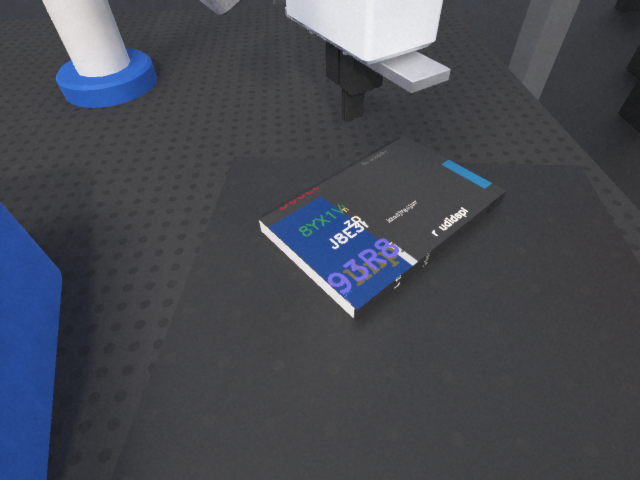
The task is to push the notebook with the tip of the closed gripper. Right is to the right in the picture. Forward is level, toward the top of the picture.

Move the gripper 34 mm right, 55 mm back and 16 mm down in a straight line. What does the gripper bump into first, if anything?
Nothing
